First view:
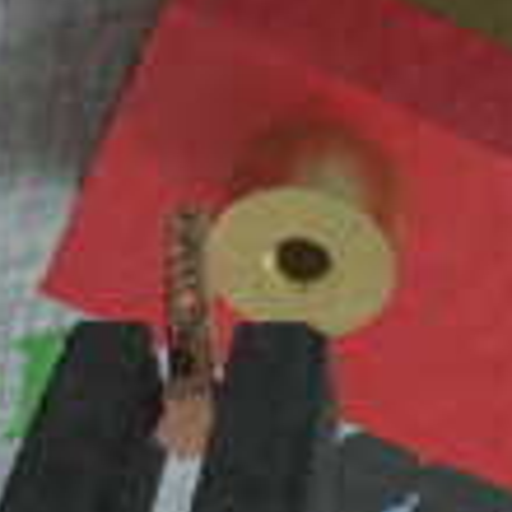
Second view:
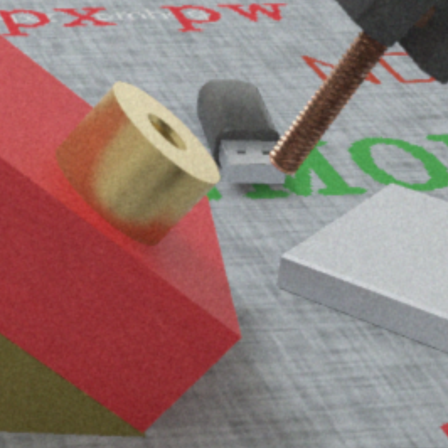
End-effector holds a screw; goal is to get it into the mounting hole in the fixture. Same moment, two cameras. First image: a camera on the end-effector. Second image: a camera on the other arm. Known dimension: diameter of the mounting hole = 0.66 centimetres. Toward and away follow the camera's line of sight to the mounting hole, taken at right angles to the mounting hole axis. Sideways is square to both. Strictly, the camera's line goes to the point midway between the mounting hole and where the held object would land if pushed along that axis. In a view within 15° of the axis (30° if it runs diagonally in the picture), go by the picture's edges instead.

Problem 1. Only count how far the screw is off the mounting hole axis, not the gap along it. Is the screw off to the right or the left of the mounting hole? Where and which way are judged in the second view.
It's off to the right.
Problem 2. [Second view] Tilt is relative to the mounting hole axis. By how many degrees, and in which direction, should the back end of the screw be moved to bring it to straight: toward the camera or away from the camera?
10°, away from the camera
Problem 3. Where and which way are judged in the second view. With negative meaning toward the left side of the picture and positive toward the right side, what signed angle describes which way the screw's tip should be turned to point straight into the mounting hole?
-8°
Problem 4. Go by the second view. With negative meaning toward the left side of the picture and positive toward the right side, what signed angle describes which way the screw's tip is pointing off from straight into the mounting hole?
+8°
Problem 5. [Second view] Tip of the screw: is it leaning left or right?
Right.
